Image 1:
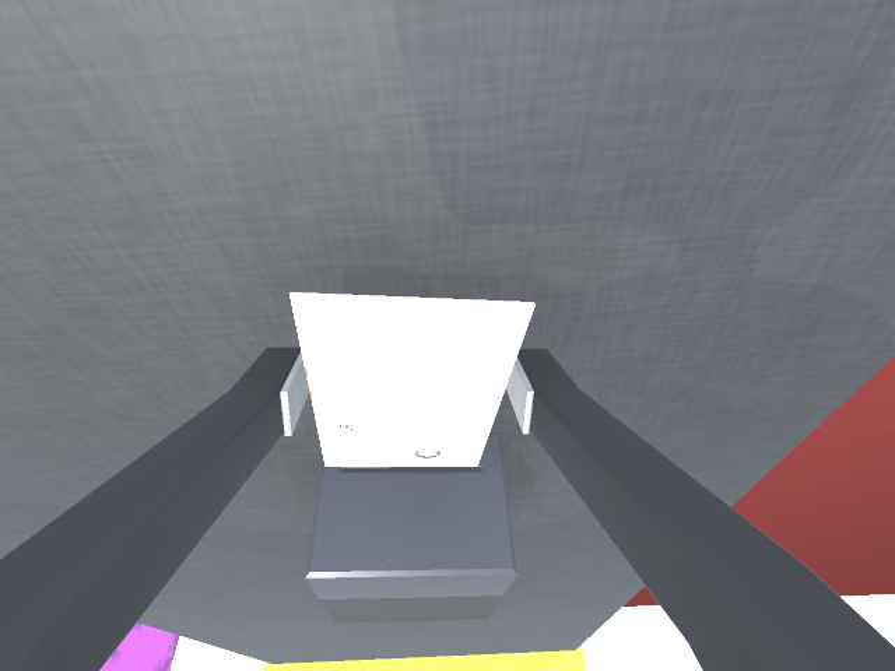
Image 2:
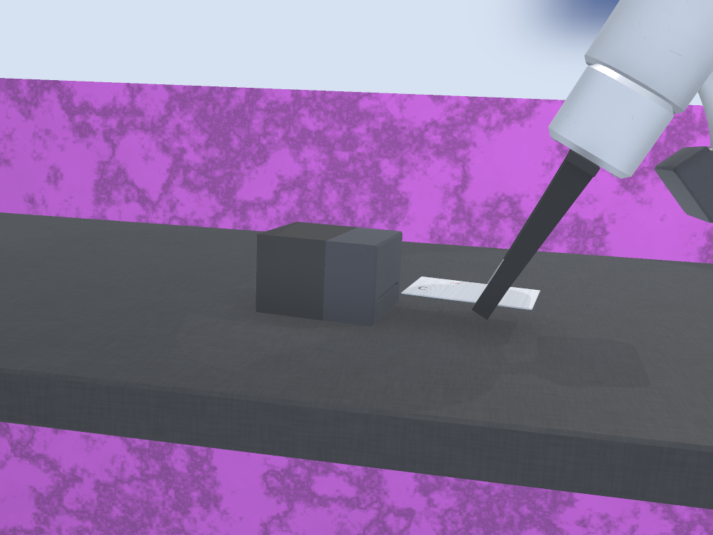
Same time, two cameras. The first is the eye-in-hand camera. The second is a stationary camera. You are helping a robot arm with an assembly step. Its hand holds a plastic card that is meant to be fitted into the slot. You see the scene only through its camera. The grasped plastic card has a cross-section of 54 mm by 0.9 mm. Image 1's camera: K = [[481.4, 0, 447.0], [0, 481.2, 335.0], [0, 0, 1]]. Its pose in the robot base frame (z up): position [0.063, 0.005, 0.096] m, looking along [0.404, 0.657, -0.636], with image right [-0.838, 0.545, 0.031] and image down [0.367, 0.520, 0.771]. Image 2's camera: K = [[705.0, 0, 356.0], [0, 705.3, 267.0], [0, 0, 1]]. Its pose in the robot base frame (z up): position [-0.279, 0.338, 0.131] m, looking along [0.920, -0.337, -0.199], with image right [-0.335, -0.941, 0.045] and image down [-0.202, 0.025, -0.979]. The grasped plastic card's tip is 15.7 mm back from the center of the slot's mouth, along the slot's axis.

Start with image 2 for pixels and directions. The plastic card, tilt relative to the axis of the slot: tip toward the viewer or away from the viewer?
away
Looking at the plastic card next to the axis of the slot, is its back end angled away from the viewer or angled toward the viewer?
toward
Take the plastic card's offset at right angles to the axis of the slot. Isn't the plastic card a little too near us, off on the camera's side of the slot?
No
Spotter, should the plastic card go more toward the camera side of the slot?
Yes
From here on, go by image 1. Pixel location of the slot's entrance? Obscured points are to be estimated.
(412, 468)
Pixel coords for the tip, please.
(402, 465)
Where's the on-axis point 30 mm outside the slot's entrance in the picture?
(412, 431)
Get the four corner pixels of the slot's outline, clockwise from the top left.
(341, 466), (481, 466), (481, 471), (341, 471)
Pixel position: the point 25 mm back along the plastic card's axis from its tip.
(405, 431)
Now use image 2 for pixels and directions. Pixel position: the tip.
(411, 284)
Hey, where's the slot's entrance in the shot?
(388, 291)
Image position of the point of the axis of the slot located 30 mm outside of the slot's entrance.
(430, 295)
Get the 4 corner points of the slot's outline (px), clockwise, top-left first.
(378, 298), (397, 282), (397, 284), (378, 300)
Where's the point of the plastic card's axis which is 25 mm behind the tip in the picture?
(446, 288)
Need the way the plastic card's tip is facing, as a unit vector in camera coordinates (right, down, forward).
[-0.94, -0.11, 0.32]
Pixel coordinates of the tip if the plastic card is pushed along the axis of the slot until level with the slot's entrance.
(390, 282)
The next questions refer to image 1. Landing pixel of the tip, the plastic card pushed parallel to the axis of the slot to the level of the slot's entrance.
(403, 483)
